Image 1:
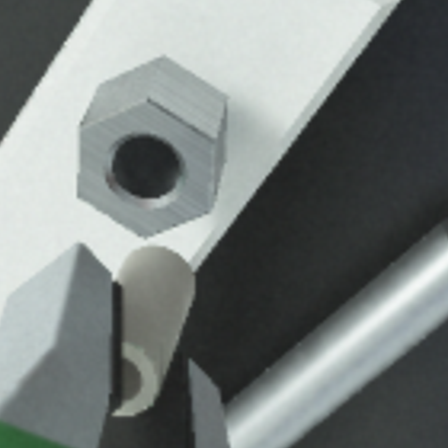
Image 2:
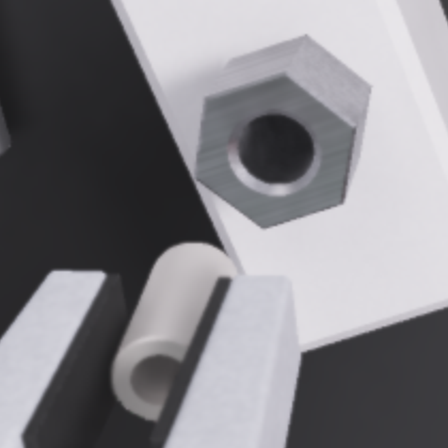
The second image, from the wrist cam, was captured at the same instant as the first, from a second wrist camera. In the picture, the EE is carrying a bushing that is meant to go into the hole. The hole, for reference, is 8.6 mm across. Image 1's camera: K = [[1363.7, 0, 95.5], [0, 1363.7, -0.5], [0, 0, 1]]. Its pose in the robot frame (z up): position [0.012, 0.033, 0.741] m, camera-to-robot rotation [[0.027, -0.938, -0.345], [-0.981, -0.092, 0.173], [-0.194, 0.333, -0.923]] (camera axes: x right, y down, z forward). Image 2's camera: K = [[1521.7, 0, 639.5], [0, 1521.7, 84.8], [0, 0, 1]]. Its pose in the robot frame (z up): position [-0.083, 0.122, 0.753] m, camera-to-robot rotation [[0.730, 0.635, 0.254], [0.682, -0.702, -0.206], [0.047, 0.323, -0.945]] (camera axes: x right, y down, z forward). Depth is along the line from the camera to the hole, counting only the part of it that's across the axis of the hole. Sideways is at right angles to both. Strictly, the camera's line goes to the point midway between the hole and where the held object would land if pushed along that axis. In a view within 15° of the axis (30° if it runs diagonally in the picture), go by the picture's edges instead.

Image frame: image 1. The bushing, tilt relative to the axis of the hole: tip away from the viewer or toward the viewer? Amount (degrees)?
2° away
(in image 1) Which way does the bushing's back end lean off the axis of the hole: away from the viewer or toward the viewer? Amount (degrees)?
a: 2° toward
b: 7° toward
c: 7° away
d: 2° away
a
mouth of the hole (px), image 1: (144, 171)
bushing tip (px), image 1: (156, 281)
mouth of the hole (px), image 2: (274, 152)
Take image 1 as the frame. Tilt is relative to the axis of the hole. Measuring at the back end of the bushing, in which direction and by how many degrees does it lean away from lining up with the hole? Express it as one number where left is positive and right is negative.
+3°
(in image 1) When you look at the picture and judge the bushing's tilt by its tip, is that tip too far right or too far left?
The tip is too far right.
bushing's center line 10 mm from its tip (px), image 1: (136, 329)
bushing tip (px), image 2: (195, 281)
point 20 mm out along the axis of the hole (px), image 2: (238, 226)
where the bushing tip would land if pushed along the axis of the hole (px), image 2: (244, 185)
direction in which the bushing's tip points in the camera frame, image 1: [0.24, -0.28, 0.93]
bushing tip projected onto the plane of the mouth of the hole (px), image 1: (187, 176)
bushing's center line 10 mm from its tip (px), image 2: (178, 330)
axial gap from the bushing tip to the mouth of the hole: 24.3 mm
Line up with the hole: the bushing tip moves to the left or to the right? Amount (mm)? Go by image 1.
5.1 mm left
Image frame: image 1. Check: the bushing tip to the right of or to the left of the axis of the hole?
right
